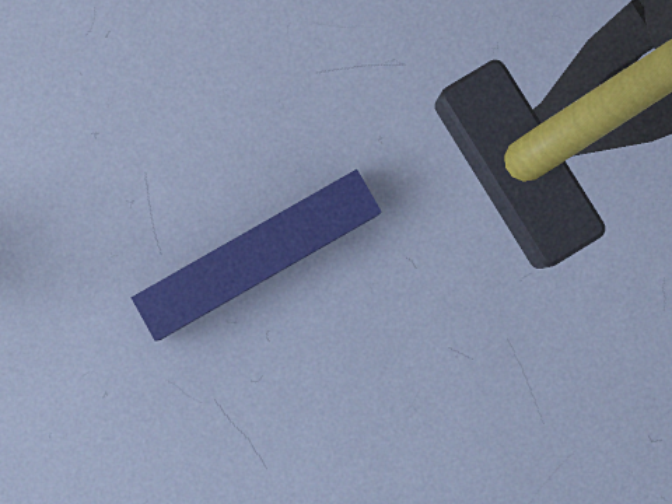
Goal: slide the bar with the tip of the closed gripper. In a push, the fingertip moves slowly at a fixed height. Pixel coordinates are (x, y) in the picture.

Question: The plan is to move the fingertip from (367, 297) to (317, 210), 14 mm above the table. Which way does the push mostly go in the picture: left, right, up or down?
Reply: up

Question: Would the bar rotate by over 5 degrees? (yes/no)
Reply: yes
